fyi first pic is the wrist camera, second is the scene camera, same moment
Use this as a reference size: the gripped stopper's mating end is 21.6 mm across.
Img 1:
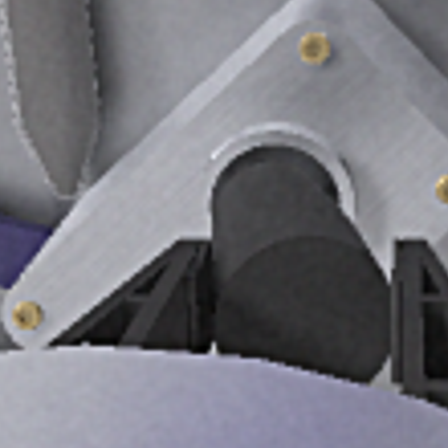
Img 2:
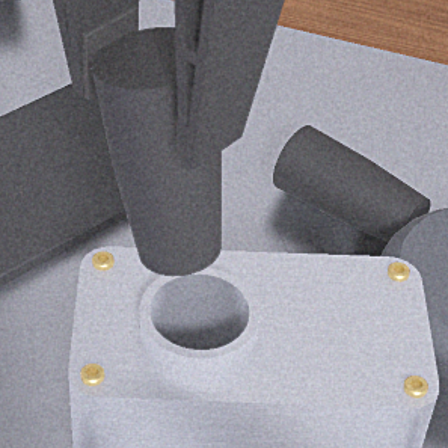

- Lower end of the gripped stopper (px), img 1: (270, 216)
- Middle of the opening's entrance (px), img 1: (275, 207)
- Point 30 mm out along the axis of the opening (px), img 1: (257, 267)
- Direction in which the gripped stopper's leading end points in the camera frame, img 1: [-0.19, -0.23, 0.96]
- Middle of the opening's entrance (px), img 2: (199, 310)
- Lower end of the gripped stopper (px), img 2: (180, 249)
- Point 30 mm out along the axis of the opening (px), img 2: (205, 216)
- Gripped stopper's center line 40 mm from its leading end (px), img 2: (156, 85)
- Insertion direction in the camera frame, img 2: [-0.02, 0.70, 0.71]
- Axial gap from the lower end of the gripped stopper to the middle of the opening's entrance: 23.3 mm
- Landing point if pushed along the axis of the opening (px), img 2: (176, 321)
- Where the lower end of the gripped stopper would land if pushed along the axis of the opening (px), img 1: (283, 175)
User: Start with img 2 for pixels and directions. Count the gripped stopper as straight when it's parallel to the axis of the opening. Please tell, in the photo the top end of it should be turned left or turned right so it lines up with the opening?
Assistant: right
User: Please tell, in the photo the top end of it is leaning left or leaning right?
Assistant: left
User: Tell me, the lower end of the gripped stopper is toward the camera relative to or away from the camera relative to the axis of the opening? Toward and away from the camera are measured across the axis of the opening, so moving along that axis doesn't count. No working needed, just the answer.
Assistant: Toward
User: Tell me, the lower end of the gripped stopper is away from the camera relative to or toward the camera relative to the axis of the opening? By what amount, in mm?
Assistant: Toward, 3.4 mm
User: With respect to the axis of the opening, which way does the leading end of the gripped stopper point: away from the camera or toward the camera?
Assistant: Toward
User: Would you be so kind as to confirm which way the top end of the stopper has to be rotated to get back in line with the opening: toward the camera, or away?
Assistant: Toward
